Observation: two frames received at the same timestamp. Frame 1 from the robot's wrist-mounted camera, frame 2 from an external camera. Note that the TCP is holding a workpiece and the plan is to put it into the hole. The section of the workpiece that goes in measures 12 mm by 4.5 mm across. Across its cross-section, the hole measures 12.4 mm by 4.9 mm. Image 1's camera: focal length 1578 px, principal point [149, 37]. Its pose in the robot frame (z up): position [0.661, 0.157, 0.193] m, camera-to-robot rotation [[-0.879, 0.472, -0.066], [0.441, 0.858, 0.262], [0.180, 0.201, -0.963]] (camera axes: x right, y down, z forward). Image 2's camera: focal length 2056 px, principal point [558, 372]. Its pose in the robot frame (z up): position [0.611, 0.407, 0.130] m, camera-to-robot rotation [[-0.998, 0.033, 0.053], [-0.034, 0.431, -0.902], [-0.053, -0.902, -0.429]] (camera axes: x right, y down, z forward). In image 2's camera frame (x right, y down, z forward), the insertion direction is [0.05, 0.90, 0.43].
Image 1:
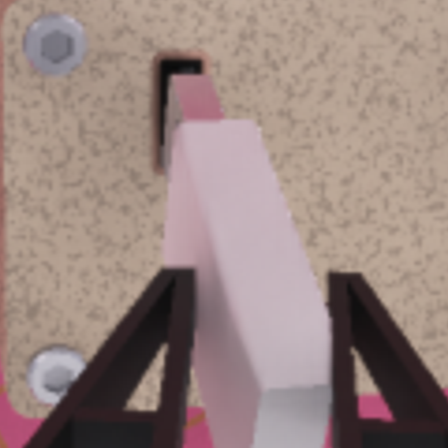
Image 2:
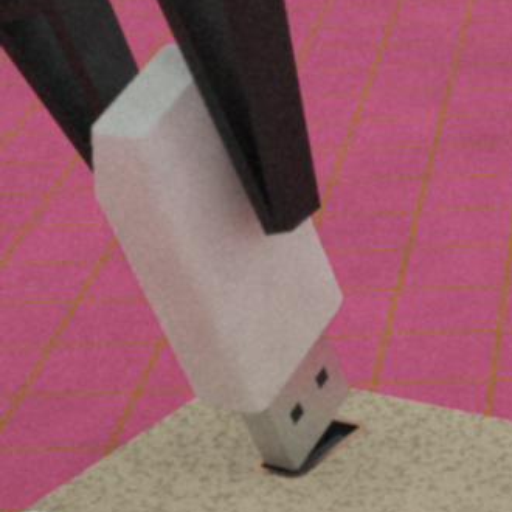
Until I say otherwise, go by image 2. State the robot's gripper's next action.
Swing the workpiece's rear end 13° right and 17° farther from the camera, pivoting on its tip. Then guide it straight in.

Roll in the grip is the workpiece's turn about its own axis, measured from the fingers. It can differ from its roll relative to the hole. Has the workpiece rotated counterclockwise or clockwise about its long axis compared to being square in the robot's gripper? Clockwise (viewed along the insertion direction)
Clockwise
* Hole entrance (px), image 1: [180, 112]
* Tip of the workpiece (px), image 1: [185, 118]
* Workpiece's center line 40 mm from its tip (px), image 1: [271, 387]
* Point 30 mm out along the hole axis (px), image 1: [246, 193]
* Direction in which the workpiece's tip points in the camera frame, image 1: [-0.17, -0.55, 0.82]
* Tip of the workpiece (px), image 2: [308, 428]
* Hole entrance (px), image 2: [310, 446]
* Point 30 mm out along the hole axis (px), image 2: [279, 185]
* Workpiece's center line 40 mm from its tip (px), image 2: [178, 143]
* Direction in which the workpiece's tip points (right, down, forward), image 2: [0.22, 0.69, 0.69]
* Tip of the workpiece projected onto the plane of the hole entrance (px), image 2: [310, 446]
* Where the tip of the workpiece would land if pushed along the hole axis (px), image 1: [181, 113]
